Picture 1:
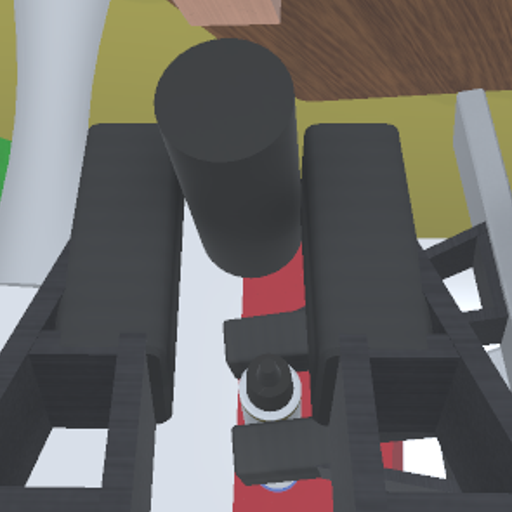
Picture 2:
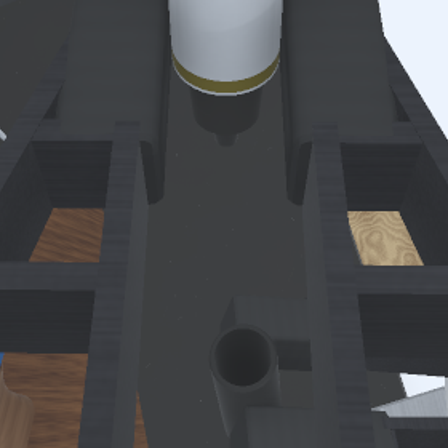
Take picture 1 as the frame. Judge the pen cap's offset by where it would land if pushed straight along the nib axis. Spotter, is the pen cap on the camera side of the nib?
Yes
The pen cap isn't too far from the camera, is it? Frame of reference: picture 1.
No, it isn't.
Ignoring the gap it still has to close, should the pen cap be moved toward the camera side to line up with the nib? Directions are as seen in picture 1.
No
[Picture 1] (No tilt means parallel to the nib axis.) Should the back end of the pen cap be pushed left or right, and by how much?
Right, 2°
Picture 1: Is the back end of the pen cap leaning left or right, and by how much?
Left, 2°
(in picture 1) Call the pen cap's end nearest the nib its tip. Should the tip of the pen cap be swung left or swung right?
It should be swung left.
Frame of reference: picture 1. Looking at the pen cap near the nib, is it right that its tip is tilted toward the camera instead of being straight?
No
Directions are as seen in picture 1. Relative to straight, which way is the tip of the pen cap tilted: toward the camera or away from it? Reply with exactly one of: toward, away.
away
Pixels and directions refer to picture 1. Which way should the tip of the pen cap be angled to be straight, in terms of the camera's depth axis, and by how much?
Toward the camera, 5°
